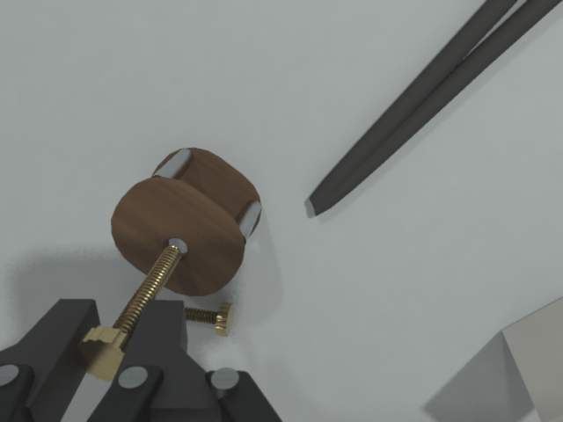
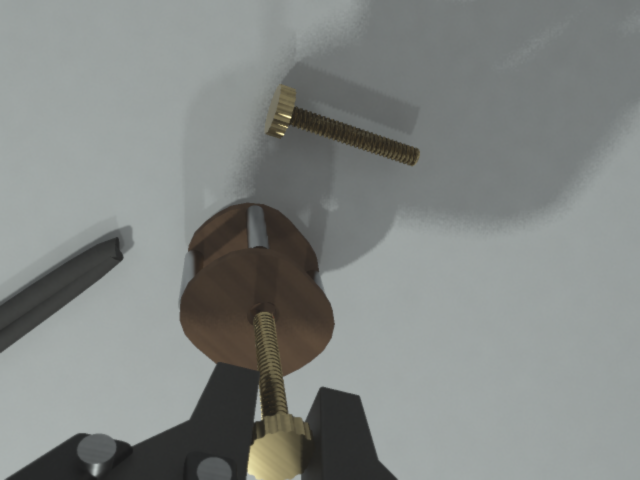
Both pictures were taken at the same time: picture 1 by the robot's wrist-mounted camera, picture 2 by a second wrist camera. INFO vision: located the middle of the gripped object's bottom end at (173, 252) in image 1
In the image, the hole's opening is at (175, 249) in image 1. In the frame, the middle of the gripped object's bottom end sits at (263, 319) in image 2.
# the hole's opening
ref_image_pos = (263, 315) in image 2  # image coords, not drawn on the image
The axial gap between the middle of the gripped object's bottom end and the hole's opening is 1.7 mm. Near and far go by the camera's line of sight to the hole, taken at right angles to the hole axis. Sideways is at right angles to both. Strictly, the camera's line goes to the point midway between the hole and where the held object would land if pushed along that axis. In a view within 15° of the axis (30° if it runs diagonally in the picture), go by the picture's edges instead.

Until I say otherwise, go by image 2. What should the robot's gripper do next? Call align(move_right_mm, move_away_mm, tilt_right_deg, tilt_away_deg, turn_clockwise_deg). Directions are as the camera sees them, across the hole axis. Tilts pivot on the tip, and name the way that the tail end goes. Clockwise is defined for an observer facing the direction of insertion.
align(0.0, 0.0, -1, 2, 0)
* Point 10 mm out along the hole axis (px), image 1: (161, 269)
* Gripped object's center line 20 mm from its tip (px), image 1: (142, 300)
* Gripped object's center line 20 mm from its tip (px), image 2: (270, 379)
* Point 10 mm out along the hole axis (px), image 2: (266, 342)
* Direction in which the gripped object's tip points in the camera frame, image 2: [-0.17, -0.45, 0.88]
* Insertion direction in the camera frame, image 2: [-0.16, -0.48, 0.86]
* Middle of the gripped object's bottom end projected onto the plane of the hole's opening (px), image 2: (263, 314)
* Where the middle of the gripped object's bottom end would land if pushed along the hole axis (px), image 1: (175, 249)
